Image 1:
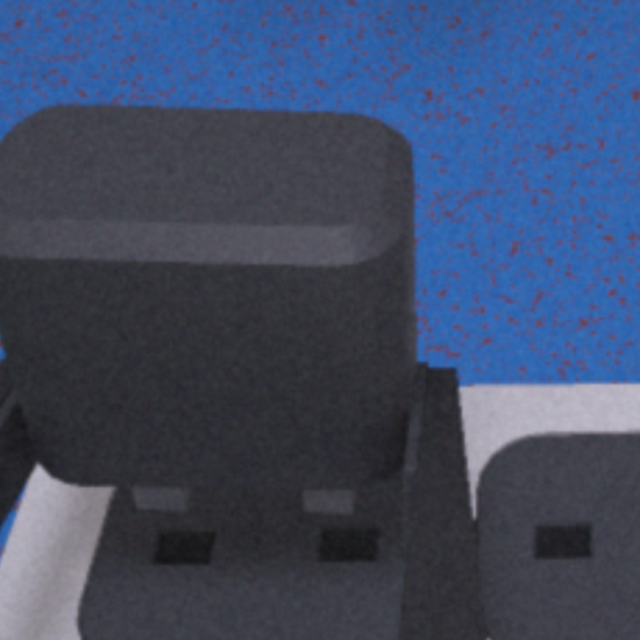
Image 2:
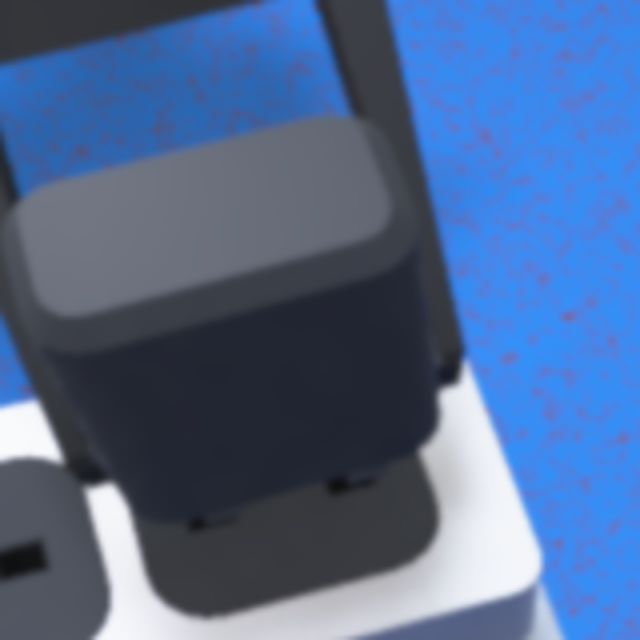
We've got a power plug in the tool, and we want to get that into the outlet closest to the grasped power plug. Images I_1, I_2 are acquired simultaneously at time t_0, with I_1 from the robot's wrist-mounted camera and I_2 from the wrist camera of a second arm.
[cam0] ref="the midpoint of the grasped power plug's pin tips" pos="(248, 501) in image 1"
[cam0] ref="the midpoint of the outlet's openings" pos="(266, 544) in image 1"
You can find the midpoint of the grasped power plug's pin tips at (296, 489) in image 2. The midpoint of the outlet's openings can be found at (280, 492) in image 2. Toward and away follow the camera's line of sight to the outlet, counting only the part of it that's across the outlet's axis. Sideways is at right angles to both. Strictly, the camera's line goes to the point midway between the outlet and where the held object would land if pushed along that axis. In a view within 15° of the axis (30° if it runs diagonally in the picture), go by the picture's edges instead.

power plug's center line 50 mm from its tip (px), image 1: (204, 226)
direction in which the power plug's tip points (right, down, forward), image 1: [-0.05, 0.77, 0.64]
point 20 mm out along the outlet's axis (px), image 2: (262, 417)
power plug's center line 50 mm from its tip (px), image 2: (222, 266)
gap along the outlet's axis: 5.1 mm
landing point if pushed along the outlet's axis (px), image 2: (300, 507)
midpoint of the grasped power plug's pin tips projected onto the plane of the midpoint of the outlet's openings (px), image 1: (253, 523)
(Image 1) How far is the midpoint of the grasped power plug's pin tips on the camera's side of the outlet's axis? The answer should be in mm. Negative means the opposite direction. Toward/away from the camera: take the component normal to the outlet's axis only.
-3.9
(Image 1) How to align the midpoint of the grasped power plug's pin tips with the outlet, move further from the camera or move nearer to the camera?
nearer
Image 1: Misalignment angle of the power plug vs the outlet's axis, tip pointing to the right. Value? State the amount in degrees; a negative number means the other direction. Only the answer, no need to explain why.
-2.9
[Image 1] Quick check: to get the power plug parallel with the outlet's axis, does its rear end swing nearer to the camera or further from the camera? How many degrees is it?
further, 1.2 degrees
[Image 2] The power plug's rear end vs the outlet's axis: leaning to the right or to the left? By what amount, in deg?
left, 3.1 degrees
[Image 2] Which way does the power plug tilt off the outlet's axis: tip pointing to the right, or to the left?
right
